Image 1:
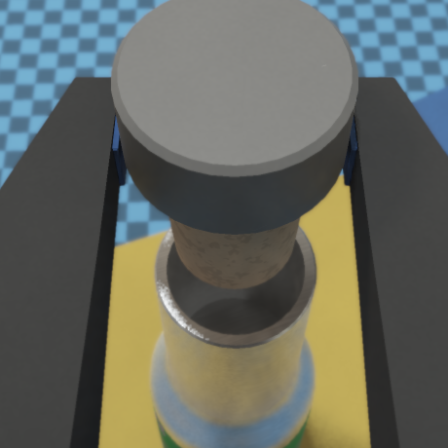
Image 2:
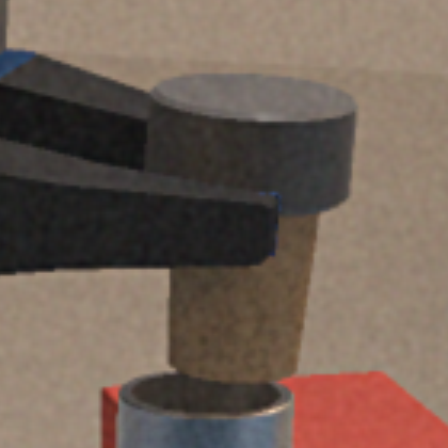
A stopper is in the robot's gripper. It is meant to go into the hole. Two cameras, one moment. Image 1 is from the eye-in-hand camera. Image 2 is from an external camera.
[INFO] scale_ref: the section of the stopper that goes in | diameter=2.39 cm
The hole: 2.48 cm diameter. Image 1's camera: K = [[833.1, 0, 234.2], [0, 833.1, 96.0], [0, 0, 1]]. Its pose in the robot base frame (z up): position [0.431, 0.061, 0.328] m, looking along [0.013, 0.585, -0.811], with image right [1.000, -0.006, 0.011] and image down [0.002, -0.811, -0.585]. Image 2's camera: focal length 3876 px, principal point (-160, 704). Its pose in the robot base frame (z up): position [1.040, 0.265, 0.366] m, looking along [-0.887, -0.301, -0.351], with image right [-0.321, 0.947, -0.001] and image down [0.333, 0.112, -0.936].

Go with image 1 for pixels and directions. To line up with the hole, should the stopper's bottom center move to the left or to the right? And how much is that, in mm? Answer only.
0.4 mm right
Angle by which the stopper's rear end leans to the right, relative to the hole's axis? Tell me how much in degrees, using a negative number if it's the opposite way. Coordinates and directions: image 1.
-1
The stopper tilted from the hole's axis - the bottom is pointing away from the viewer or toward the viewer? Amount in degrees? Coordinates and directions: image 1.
2 degrees toward
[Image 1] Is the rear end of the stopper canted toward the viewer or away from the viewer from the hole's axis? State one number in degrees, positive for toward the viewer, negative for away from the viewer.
-2
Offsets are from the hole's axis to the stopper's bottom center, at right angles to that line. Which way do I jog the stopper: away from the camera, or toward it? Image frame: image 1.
toward
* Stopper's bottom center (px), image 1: (234, 233)
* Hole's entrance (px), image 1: (235, 267)
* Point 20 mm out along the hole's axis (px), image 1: (237, 214)
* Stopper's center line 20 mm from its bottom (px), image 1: (234, 171)
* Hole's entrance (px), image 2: (206, 392)
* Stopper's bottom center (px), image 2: (232, 365)
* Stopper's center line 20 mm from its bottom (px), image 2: (241, 246)
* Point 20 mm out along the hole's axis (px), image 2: (209, 275)
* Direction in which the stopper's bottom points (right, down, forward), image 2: [-0.04, 0.93, 0.35]
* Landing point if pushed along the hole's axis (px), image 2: (231, 394)
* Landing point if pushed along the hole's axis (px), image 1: (234, 245)
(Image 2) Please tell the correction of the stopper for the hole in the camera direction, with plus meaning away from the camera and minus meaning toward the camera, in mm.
+0.7 mm
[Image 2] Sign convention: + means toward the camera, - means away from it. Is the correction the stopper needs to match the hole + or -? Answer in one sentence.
The correction is -.
